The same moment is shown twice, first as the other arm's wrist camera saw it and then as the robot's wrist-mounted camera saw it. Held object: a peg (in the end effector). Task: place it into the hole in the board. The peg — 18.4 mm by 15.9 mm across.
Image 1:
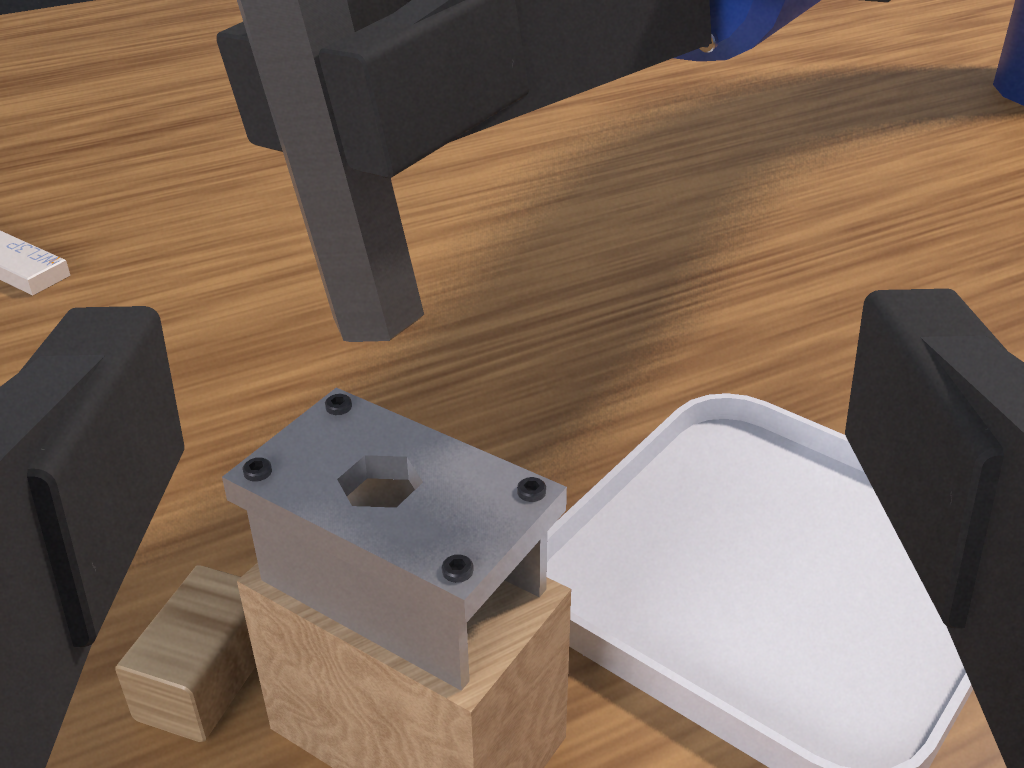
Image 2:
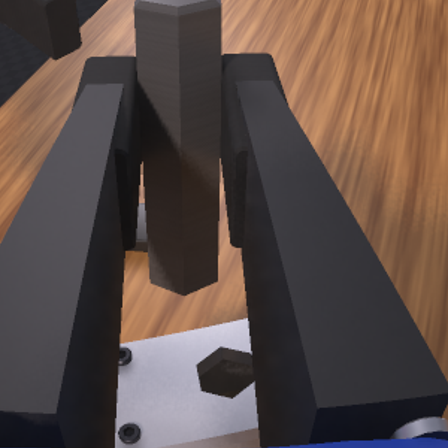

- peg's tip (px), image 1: (379, 321)
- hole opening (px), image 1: (380, 480)
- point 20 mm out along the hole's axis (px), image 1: (372, 409)
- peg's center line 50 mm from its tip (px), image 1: (310, 68)
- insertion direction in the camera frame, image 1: [0.01, 0.79, 0.61]
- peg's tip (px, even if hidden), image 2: (183, 272)
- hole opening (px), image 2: (226, 372)
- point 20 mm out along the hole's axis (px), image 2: (218, 332)
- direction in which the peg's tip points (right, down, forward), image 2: [0.02, 0.88, 0.48]
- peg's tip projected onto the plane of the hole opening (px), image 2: (206, 372)
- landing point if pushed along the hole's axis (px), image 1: (396, 494)

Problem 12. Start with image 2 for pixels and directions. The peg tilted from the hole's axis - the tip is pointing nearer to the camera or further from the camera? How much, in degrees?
nearer, 3.7°

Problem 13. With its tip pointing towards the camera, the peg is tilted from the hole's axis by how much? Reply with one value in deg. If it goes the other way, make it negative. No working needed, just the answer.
3.7

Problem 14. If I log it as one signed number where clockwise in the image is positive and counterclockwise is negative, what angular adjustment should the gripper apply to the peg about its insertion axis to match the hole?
-6.9°

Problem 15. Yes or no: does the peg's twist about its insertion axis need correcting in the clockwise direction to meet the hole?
No

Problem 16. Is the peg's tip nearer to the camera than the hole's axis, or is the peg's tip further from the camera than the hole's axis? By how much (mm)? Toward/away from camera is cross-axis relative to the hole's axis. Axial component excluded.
further, 1.4 mm

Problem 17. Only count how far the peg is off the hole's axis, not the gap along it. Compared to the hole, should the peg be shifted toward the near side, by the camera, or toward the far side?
Toward the near side, 1.4 mm.
